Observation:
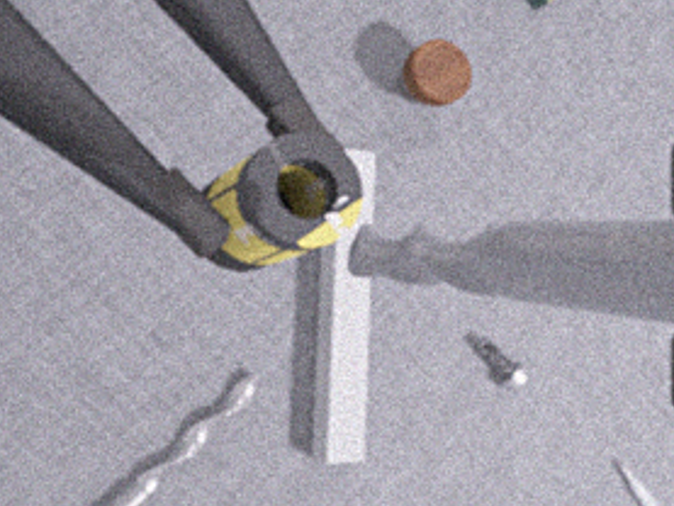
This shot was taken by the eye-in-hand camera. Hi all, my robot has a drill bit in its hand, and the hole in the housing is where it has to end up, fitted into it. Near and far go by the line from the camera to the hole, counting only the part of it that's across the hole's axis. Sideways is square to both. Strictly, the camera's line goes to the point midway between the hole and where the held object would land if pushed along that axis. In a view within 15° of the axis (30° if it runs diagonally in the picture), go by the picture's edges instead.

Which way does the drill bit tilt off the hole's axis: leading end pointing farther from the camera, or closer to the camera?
Farther
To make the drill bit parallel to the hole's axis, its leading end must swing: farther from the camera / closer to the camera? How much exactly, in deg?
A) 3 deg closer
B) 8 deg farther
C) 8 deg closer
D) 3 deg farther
C
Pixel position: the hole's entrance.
[307, 189]
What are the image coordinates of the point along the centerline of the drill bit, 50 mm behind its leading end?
[484, 258]
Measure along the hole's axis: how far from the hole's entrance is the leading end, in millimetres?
21.6 mm
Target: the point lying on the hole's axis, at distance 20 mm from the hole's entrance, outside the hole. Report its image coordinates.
[348, 168]
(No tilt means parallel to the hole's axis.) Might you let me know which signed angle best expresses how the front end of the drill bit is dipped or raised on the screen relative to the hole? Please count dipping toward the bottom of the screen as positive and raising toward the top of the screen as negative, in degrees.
-6°
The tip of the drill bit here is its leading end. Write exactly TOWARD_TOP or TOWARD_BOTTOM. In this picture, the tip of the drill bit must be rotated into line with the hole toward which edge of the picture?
TOWARD_BOTTOM
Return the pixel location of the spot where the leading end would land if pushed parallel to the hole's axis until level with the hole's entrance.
[316, 264]
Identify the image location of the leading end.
[361, 249]
